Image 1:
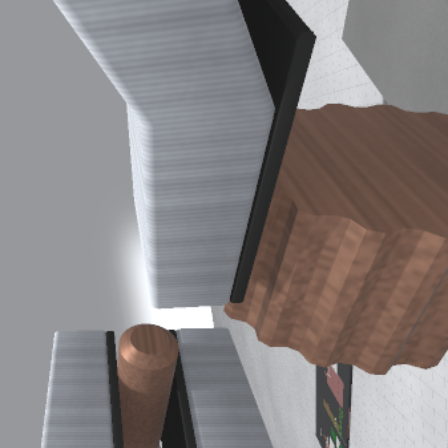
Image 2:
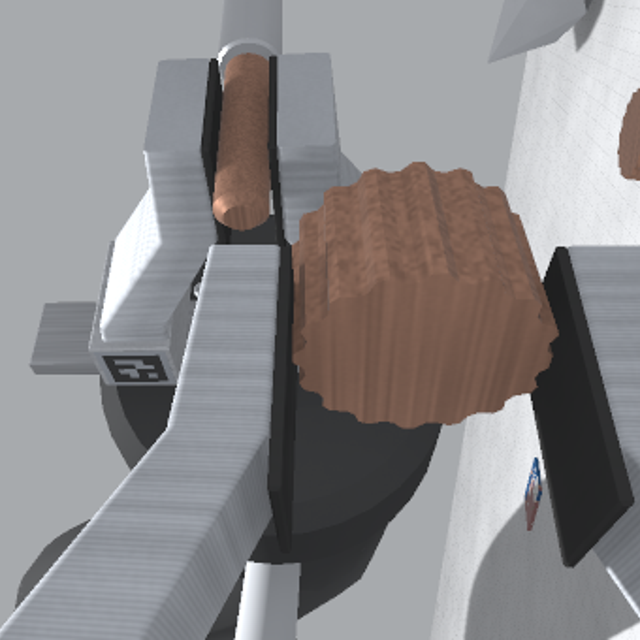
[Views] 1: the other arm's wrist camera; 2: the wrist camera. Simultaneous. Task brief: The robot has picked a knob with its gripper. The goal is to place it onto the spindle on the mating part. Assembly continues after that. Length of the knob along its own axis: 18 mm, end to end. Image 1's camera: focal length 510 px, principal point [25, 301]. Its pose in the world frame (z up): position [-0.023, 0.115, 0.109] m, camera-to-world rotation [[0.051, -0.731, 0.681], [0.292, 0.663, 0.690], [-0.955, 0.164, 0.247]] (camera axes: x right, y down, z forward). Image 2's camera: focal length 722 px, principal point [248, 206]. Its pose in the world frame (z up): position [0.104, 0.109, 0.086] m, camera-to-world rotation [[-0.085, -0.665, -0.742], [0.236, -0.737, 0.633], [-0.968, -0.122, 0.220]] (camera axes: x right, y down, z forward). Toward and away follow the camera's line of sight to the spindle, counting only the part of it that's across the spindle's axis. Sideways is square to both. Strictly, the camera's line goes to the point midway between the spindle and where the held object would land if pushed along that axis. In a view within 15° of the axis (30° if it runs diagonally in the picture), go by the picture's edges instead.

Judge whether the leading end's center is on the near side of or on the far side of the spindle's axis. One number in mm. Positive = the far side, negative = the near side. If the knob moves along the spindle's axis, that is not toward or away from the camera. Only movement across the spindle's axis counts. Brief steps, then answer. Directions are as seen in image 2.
Image 2: leading end at [404, 249], spindle at [240, 218]
Image 1: leading end at [330, 284], spindle at [149, 339]
Let g be the gap along the axis, d the offset away from image 2's camera, and s the offset to the right in image 2
s ≈ 22.9 mm
In image 2 it looks 2.9 mm out along the axis: 0.76 g + 0.65 d - 0.09 s = 2.9
In image 1 it looks 10.4 mm out along the axis: 0.63 g - 0.75 d + 0.17 s = 10.4
Solving: g = 8.1 mm, d = -1.9 mm
So: -1.9
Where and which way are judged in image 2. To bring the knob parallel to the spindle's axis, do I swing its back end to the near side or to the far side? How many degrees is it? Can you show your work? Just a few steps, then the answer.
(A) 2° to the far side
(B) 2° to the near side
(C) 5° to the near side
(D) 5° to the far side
Leading end at [404, 249]
10 mm back along its center line: [414, 307]
If it were straight, that would be at [413, 311]
The difference has a component of 4.1 px to the near side
At about 4.48 px/mm, that's 4.1 / 4.48 = 0.9 mm
Its back end leans asin(0.9 / 10) = 5° that way, so its leading end points to the far side
So: D
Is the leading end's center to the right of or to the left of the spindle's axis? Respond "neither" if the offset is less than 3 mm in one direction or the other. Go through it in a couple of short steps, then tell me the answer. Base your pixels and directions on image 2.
Leading end at [404, 249], spindle at [240, 218]
Gap along the axis ≈ 8.1 mm
Pushed straight on, it lands at [398, 204]
Its miss has a component of 158.1 px right
Scale that way ≈ 6.9 px/mm
Offset = 158.1 / 6.9 = 22.9 mm
So: Right
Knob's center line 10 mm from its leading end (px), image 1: [356, 220]
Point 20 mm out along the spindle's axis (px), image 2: [234, 335]
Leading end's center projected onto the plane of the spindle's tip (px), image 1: [311, 325]
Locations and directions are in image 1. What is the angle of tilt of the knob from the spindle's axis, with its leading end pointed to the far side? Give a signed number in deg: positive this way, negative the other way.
-5
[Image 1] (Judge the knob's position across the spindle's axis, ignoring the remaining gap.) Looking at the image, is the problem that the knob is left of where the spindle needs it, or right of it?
It's right of it.
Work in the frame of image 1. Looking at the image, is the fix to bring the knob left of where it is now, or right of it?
The fix is to bring it left.
